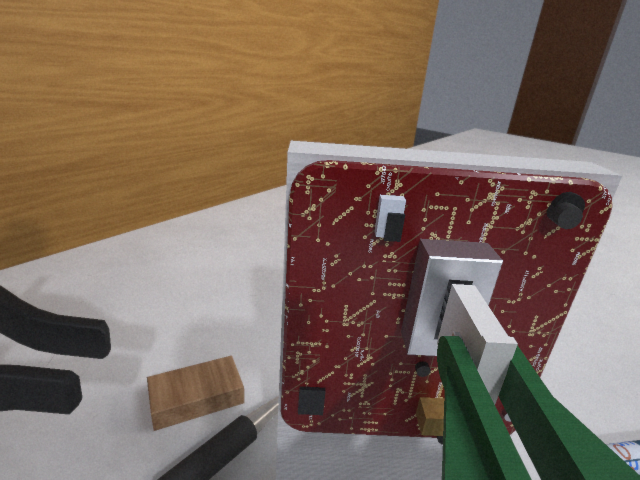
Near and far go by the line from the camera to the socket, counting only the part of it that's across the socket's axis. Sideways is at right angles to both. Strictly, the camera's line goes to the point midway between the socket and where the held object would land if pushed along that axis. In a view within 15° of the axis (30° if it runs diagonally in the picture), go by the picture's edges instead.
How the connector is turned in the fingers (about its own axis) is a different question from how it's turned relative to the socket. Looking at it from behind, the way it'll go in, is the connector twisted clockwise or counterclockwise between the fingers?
clockwise
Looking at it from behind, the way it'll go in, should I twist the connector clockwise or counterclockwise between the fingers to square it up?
counterclockwise
